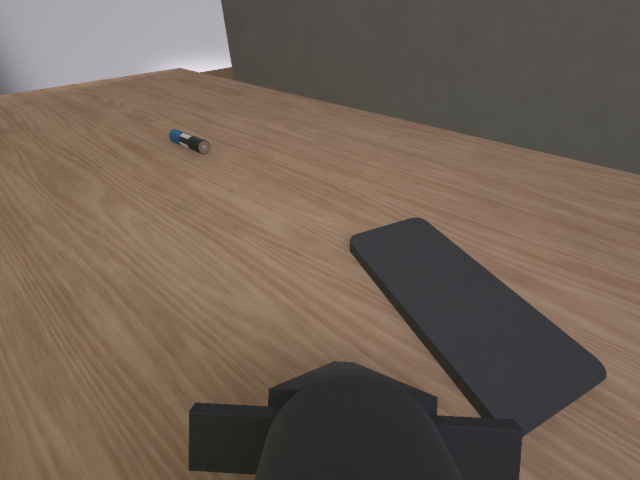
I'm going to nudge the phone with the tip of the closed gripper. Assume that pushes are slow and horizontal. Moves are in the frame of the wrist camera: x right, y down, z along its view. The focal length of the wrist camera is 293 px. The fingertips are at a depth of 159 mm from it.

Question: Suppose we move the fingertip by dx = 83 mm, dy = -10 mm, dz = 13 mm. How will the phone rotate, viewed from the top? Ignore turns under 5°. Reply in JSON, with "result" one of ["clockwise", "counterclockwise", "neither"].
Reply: {"result": "counterclockwise"}
